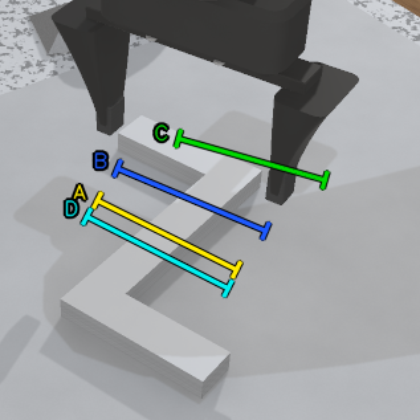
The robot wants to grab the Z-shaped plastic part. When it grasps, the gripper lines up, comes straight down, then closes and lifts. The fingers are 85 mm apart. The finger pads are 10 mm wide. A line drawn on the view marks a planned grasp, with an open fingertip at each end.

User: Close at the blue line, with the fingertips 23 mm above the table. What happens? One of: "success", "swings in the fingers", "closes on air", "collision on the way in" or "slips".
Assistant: closes on air
